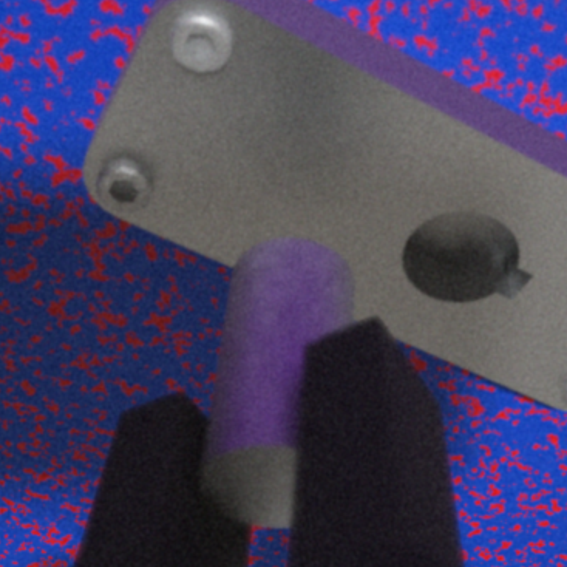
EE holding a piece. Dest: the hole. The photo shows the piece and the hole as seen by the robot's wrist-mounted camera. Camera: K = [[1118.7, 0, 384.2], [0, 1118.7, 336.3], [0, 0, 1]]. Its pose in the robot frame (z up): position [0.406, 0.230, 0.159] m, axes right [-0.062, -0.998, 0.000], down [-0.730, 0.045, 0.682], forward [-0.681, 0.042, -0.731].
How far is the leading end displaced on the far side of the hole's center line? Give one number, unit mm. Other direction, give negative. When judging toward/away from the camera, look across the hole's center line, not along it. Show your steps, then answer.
Leading end at [293, 283], hole at [460, 258]
Gap along the axis ≈ 16.4 mm
Pushed straight in, it lands at [301, 195]
Its miss has a component of 62.3 px toward the camera
Scale that way ≈ 6.42 px/mm
Offset = 62.3 / 6.42 = 9.7 mm
Answer: -9.7
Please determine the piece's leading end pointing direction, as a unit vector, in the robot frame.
[0.08, -0.03, -1.00]
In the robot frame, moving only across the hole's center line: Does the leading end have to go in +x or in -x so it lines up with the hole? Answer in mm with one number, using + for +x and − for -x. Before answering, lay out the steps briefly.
Move right ≈ 19.8 mm, along [-0.06, -1.00, 0.00]
Move away from the camera ≈ 9.7 mm, along [-1.00, 0.06, 0.00]
x: 19.8 × -0.06 + 9.7 × -1.0 = -10.9 mm
Answer: -10.9
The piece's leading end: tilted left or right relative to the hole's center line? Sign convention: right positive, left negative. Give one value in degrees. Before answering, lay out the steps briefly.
Leading end at [293, 283]
20 mm back along its center line: [278, 427]
If it were straight, that would be at [281, 415]
The difference has a component of 4.1 px left
At about 10.19 px/mm, that's 4.1 / 10.19 = 0.4 mm
Its back end leans asin(0.4 / 20) = 1° that way, so its leading end points right
Answer: 1
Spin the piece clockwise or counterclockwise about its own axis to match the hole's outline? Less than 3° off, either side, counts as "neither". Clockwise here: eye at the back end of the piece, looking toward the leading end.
Counterclockwise
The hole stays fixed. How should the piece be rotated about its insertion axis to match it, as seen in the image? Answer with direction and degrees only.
counterclockwise 32 degrees
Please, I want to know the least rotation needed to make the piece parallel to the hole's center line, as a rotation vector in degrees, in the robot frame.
[1, 5, 0]
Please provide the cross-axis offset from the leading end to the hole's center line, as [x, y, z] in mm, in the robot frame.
[-11.0, -19.1, 0.0]
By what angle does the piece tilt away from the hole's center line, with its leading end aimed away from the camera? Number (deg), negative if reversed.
-5
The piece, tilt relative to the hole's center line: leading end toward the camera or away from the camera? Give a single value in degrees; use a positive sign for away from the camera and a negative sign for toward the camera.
-5
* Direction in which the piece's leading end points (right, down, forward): [0.02, -0.74, 0.67]
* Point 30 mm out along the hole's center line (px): [474, 434]
